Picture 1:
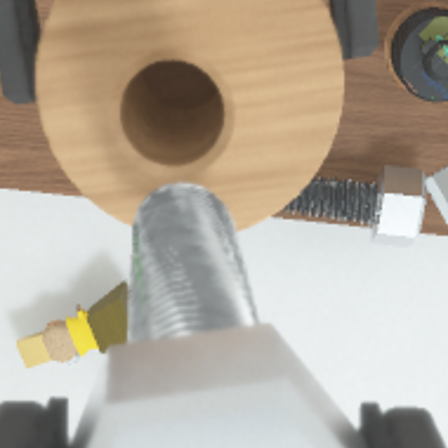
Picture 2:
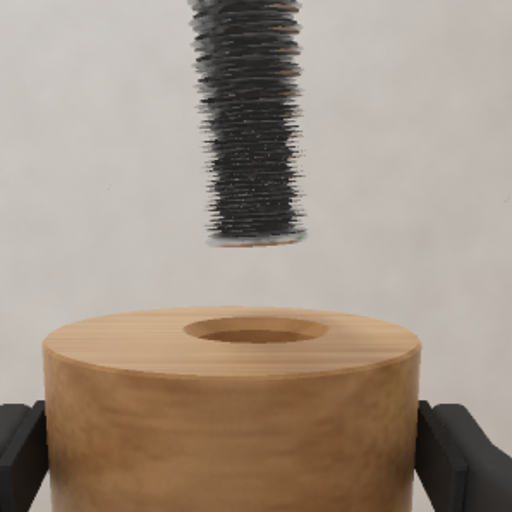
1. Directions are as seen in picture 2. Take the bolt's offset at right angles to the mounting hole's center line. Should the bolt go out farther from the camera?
No
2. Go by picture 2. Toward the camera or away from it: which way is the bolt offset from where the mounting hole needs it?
Away
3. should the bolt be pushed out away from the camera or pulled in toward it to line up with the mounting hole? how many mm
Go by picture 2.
pulled in toward the camera, 20.0 mm
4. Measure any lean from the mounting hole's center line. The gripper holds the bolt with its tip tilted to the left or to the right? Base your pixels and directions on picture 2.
The tip is tilted to the right.
